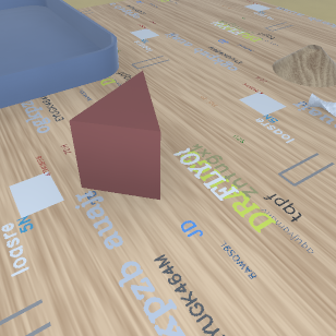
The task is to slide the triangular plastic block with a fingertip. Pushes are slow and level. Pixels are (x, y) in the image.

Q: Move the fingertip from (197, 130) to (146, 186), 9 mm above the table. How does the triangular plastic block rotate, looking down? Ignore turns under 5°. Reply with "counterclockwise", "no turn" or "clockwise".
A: clockwise
